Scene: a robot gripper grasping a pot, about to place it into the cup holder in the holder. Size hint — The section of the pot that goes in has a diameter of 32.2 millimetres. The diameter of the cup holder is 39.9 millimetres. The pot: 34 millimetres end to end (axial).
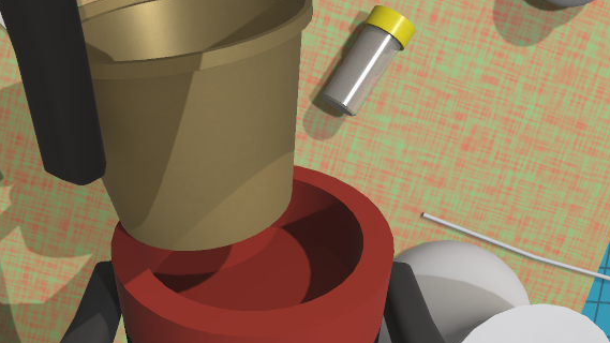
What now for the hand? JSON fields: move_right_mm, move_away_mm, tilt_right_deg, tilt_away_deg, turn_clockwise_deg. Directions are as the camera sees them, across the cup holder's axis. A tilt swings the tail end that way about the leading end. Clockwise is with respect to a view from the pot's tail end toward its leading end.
{"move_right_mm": 8.3, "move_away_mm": -6.5, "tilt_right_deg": 6, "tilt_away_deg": -2, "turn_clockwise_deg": 0}
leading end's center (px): x=205, y=197
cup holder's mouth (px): x=251, y=232
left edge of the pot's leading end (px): x=120, y=207
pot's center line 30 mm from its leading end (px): x=176, y=37
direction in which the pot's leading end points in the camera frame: [0.12, 0.82, 0.56]
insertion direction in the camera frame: [0.02, 0.81, 0.59]
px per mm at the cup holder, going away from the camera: 3.4
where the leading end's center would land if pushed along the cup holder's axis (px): x=206, y=212
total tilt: 6 deg
